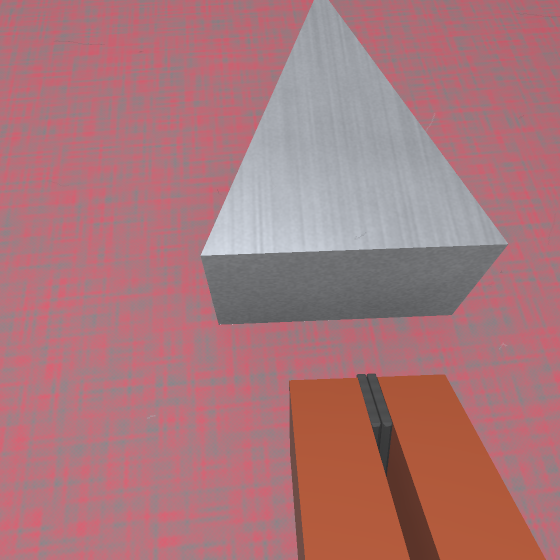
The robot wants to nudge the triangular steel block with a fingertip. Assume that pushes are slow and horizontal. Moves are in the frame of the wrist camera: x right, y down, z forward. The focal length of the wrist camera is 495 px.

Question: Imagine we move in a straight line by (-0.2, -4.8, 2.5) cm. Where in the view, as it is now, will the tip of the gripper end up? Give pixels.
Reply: (340, 194)

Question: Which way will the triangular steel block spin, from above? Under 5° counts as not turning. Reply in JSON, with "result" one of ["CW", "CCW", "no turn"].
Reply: {"result": "no turn"}
